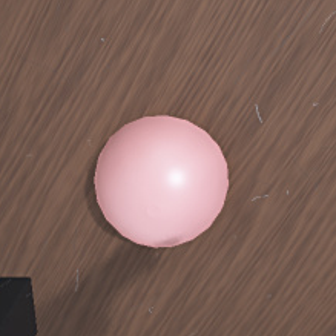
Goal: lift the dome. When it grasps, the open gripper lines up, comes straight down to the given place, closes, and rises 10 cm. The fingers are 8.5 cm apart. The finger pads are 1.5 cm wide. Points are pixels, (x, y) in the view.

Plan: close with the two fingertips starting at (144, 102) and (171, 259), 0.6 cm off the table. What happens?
It's held firmly, and lifts cleanly.
